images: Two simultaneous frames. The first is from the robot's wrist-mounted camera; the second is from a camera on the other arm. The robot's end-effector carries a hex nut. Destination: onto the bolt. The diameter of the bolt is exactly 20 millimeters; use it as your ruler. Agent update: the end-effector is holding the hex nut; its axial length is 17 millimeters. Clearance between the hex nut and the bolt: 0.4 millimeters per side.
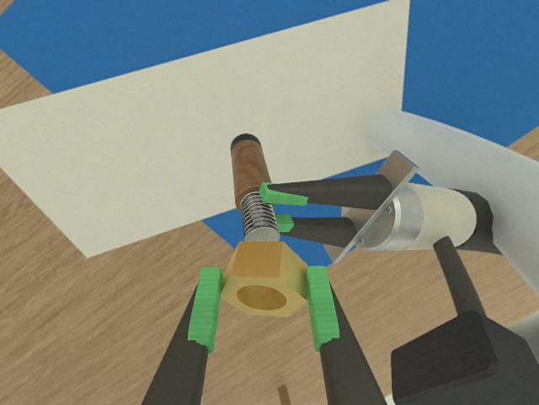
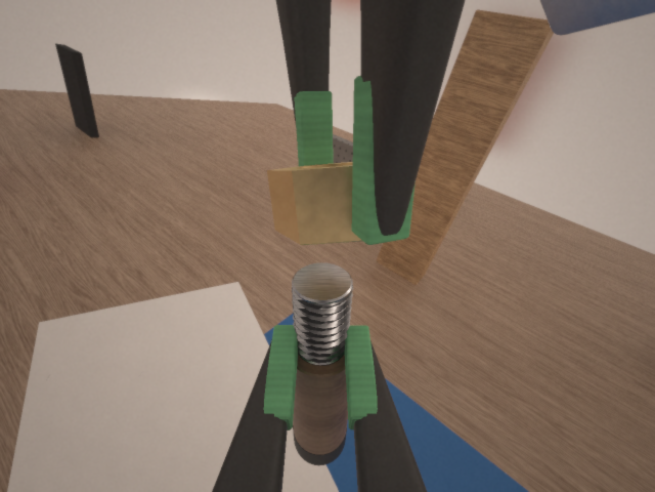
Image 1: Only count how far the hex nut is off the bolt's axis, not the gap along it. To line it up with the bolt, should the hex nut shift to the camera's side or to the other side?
the other side
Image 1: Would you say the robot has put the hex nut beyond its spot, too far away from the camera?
No
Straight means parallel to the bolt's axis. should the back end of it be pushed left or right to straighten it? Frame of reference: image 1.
right
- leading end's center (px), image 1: (266, 263)
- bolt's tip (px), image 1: (262, 239)
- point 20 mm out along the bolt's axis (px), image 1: (268, 272)
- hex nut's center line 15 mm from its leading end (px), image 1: (262, 293)
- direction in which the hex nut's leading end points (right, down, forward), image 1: [0.12, -0.66, 0.74]
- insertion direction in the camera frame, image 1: [-0.16, -0.65, 0.74]
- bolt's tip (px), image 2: (322, 279)
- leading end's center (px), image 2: (338, 226)
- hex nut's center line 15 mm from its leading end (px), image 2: (335, 172)
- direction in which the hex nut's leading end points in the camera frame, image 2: [0.08, 0.95, 0.30]
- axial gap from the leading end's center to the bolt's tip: 17.9 mm
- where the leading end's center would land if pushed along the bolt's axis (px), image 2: (336, 275)
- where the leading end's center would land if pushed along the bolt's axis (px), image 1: (261, 233)
